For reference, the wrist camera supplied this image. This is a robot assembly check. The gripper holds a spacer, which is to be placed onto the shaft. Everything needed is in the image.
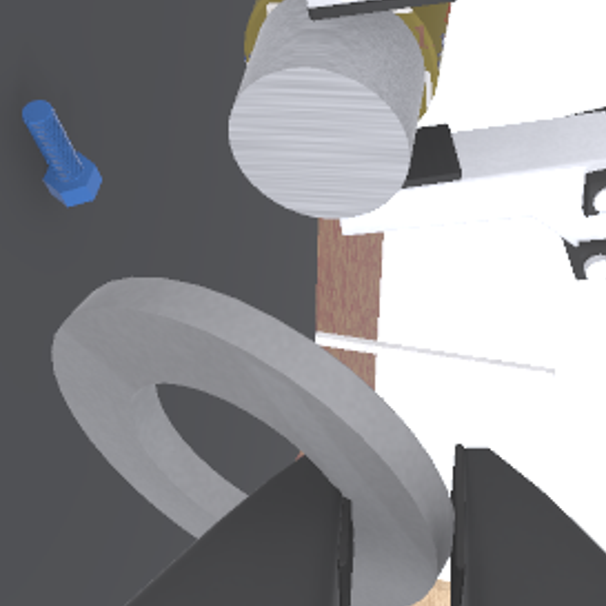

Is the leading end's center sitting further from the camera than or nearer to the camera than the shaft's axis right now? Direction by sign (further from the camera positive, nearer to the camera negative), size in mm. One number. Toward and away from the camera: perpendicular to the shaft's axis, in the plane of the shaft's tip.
4

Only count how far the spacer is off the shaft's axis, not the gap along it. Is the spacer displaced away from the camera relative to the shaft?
Yes

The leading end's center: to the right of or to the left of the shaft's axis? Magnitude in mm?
Right, 2 mm

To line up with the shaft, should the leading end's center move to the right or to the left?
Left

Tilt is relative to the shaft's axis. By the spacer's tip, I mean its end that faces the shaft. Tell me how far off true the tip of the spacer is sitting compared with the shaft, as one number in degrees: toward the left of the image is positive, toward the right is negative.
-20°

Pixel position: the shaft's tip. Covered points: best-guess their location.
[319, 149]

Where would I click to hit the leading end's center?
[263, 445]

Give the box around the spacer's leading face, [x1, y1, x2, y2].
[80, 275, 457, 578]

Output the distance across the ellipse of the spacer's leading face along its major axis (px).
443 px

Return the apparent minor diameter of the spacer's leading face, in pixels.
195 px

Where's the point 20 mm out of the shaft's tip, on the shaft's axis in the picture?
[290, 256]

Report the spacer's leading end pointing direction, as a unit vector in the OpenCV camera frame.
[0.45, -0.74, 0.50]

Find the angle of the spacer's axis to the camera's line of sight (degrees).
64°

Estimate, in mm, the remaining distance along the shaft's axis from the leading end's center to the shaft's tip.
45 mm

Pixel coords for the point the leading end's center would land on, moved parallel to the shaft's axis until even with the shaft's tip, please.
[331, 176]
